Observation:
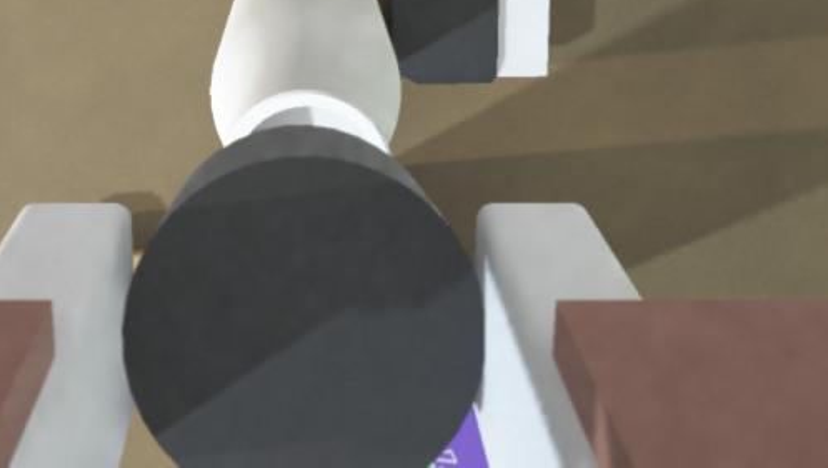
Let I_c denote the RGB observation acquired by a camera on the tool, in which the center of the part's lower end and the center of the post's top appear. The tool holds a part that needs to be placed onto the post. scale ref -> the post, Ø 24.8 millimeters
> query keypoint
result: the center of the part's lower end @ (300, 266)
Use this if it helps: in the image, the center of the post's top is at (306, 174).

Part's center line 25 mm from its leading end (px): (304, 331)
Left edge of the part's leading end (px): (157, 267)
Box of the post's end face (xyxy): [223, 94, 389, 251]
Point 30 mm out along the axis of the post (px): (307, 258)
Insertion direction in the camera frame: [0.00, -0.25, 0.97]
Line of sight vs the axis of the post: 19.3°
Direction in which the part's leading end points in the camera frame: [-0.02, -0.06, 1.00]
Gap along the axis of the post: 41.5 mm
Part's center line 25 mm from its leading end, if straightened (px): (299, 385)
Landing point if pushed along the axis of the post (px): (301, 147)
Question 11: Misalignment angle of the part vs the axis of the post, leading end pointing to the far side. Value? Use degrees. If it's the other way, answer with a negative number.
11.2
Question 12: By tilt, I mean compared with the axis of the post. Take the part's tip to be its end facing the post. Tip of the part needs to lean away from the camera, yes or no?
No
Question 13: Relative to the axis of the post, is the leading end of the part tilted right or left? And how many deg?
Left, 1.0°
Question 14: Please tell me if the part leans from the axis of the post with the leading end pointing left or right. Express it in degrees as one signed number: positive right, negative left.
-1.0
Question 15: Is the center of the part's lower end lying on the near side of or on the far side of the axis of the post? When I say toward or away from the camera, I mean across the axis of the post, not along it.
Near side
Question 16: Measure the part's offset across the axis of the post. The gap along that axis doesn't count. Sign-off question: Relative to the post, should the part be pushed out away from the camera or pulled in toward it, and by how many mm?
Out away from the camera, 4.1 mm
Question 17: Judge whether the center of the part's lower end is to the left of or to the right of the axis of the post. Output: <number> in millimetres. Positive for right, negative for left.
-0.7
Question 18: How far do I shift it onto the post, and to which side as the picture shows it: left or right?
0.7 mm to the right
